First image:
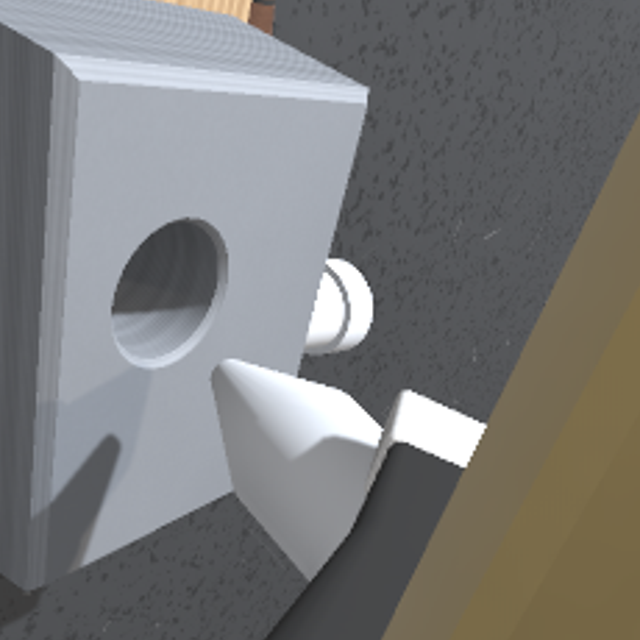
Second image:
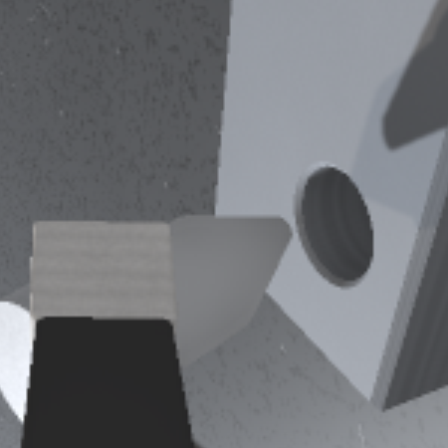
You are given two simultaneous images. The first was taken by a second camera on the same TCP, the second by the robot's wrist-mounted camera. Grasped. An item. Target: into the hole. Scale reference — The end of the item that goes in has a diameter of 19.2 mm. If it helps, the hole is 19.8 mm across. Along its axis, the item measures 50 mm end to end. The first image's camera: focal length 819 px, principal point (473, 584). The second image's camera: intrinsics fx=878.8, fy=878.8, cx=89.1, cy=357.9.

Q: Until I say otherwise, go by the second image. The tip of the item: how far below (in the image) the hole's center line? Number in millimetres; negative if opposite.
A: -2

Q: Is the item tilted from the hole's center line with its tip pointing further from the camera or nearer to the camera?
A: further

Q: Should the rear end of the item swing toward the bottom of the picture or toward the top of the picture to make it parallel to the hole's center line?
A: up

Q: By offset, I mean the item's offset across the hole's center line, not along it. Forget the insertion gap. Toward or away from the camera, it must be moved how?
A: Away from the camera
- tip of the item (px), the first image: (226, 374)
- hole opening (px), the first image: (173, 296)
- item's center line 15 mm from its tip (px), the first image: (288, 440)
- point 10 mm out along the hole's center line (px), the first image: (230, 331)
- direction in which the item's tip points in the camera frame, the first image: [-0.64, -0.67, 0.38]
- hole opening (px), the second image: (331, 226)
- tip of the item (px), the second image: (280, 230)
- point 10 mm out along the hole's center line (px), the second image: (281, 242)
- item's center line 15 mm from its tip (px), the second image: (216, 269)
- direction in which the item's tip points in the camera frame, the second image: [0.74, -0.46, 0.49]
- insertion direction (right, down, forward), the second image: [0.91, -0.31, 0.27]
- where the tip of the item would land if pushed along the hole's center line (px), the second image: (344, 209)
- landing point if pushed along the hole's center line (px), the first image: (157, 330)
